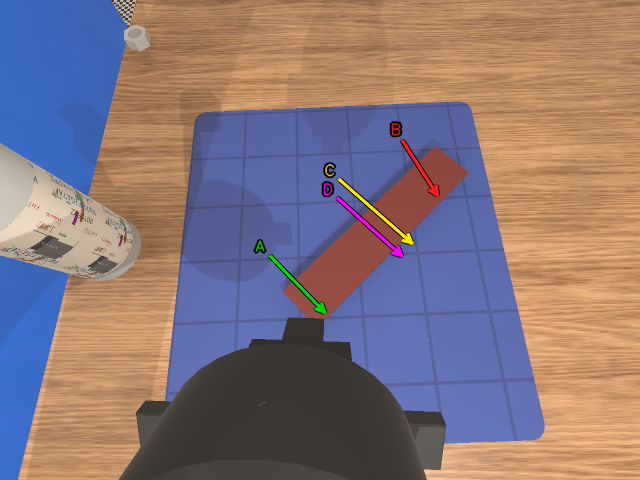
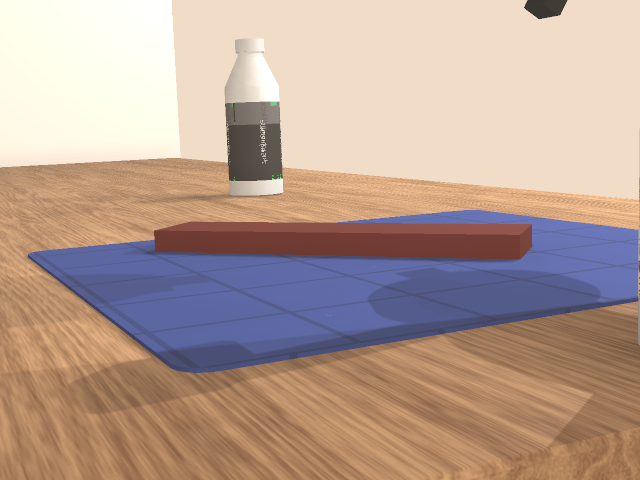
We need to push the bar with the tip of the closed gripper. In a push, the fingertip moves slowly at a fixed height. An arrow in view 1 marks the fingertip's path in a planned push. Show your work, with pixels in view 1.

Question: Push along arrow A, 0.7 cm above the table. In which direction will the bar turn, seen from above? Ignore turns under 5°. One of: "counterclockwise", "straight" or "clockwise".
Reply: Center of mass: (380, 230)
Path: (270, 256) to (324, 311)
Looking along the push, its line passes 9.5 cm right of the center of mass.
Pushing on the right turns it counterclockwise.
Answer: counterclockwise
